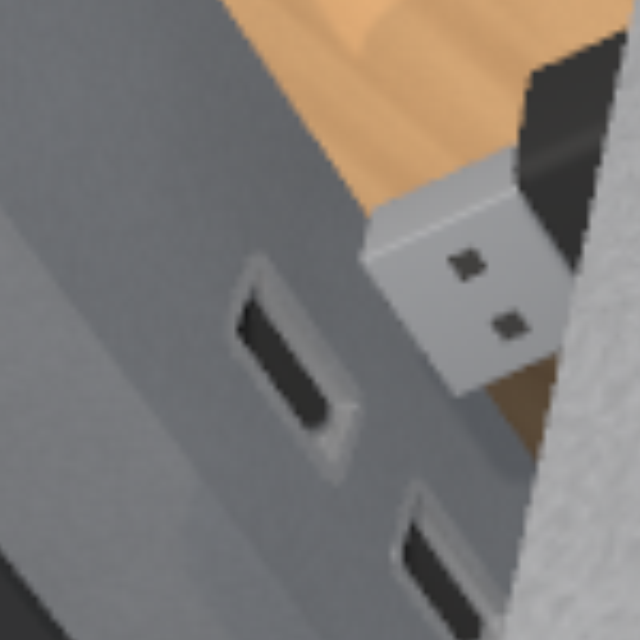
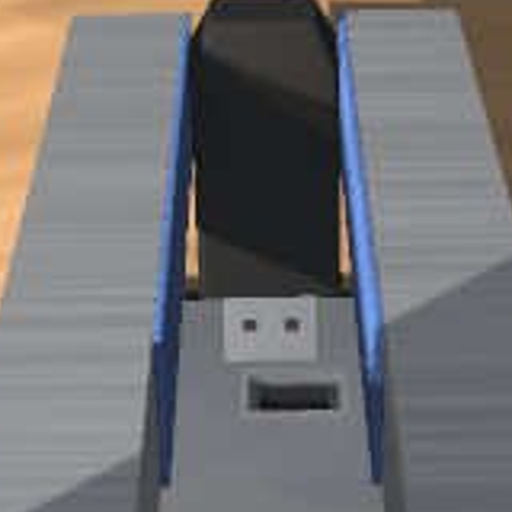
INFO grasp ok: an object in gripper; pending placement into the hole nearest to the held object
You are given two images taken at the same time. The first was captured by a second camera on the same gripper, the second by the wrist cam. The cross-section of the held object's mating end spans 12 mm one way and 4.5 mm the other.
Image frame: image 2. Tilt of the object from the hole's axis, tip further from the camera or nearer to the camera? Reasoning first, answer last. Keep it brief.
If it were straight, the object would be seen about 39° from end-on
It's seen about 44° from end-on
Its tail end leans 44 - 39 = 5° further from the camera, so its tip points nearer to the camera
Answer: nearer
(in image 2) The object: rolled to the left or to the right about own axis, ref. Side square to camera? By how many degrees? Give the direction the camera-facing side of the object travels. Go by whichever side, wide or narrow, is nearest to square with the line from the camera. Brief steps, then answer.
Across its tip, its midline runs from (226, 347) to (318, 345)
Square to the camera, that would run from (226, 348) to (318, 345)
So it's rolled about 0°
Answer: 0 degrees
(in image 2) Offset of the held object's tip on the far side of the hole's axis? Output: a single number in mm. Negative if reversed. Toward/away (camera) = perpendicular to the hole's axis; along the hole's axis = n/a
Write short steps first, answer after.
Image 2: tip at (272, 346), hole at (293, 392)
Image 1: tip at (411, 304), hole at (296, 368)
Let g be the gap along the axis, d the offset away from image 2's camera, and s the offset to the right in image 2
s ≈ -2.8 mm
In image 2 it looks 4.9 mm out along the axis: 0.6 g + 0.8 d + 0.01 s = 4.9
In image 1 it looks 7.2 mm out along the axis: 0.85 g + 0.41 d + 0.33 s = 7.2
Solving: g = 10.3 mm, d = -1.6 mm
Answer: -1.6
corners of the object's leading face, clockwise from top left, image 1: (369, 207), (464, 343), (454, 401), (356, 262)
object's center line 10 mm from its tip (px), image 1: (555, 238)
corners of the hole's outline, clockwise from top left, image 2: (247, 375), (338, 374), (341, 410), (247, 411)
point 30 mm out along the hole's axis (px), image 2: (292, 218)
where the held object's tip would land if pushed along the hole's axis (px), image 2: (272, 405)
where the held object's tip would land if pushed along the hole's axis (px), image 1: (265, 359)
